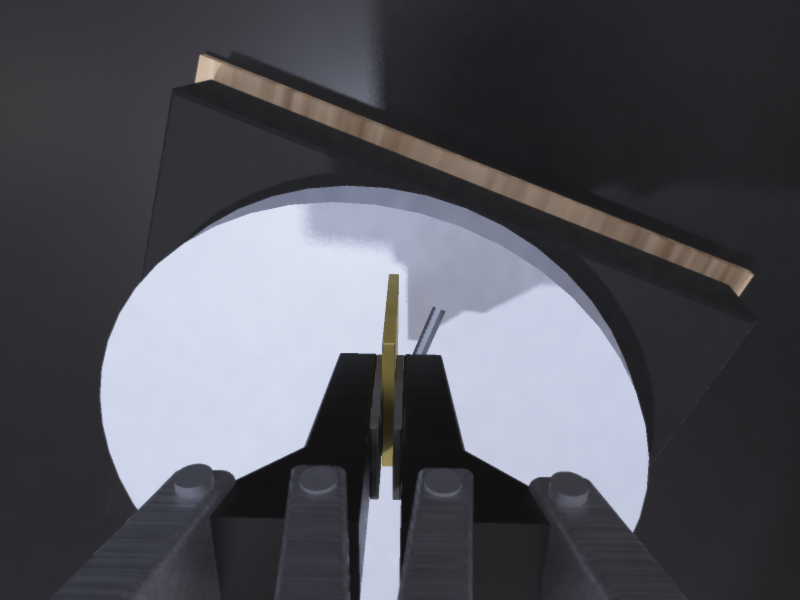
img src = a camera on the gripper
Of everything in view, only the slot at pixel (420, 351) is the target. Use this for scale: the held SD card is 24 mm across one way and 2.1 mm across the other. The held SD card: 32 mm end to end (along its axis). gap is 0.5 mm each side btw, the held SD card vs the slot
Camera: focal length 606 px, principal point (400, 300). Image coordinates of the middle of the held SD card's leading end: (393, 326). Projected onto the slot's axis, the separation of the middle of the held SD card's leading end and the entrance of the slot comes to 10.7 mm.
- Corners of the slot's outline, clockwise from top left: (433, 306), (445, 311), (408, 393), (397, 389)
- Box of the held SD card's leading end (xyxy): [388, 273, 399, 375]
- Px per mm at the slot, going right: 4.2
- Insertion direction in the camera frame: [0.16, -0.42, 0.89]
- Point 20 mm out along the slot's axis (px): (408, 399)
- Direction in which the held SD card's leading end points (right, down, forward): [0.02, -0.39, 0.92]
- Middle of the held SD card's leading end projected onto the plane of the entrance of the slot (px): (401, 304)
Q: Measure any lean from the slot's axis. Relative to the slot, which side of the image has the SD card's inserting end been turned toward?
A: Left
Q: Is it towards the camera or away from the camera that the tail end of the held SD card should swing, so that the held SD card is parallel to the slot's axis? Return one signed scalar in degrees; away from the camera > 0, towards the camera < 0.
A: 5
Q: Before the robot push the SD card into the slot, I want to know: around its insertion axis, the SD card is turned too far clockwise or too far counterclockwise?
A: Too far counterclockwise
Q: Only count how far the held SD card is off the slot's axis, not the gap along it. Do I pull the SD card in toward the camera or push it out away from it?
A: Push it out away from the camera, 10.6 mm.
